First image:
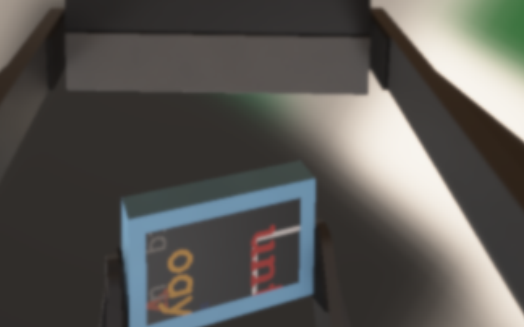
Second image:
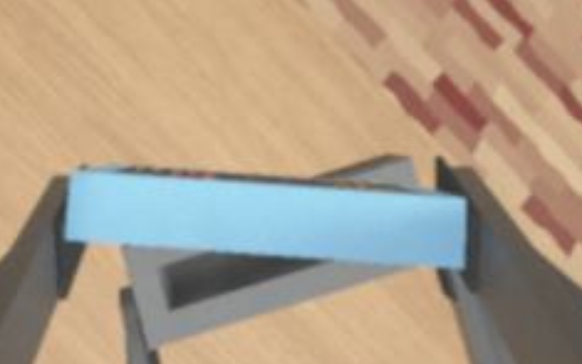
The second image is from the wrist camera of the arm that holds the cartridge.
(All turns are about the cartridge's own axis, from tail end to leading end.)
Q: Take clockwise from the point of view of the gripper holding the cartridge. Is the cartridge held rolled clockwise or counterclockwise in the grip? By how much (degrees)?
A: 5.1° clockwise

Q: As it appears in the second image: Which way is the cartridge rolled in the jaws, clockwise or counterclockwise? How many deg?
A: 5.1° clockwise

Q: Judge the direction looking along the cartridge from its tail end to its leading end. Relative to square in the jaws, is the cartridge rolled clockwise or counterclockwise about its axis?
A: Clockwise

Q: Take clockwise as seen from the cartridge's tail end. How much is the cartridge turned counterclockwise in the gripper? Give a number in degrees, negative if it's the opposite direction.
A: -5.1

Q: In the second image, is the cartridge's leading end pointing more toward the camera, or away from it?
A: Away

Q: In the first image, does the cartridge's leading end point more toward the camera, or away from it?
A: Toward
